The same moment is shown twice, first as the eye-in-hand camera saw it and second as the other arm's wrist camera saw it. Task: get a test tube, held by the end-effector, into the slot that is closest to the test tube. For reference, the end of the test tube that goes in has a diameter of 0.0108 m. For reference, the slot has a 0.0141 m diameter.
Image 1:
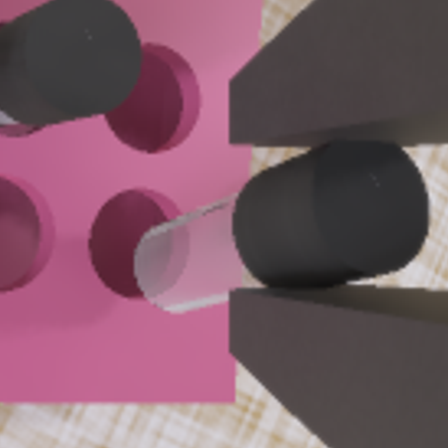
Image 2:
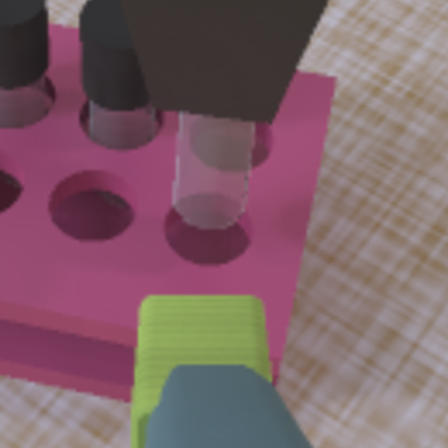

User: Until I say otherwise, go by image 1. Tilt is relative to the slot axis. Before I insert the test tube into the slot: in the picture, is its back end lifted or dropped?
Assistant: Lifted

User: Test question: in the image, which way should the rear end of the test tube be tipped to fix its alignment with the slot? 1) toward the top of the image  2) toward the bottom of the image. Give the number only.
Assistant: 2

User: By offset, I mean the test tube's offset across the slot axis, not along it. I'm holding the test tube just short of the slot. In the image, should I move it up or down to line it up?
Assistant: up
